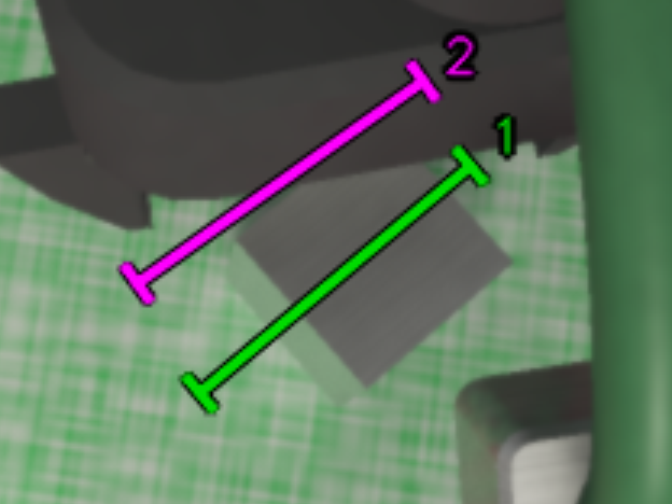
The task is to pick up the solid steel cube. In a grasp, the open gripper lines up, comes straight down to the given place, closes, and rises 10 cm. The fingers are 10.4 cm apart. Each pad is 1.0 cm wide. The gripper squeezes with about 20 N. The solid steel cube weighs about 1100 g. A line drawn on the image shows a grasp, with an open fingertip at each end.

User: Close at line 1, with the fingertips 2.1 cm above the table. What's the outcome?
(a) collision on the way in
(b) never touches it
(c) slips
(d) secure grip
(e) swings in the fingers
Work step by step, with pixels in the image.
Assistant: Open fingertips: [199, 393] and [470, 166]
Way in: clear.
The fingers overlap it by 3.1 cm from their tips.
Width at the pads: 5.1 cm
Once gripped, the pads press on it head-on.
Weight: about 1100 g
Center of mass: [358, 271], 0.3 cm horizontally from the middle of where it's gripped
The pads can hold that.
Answer: d
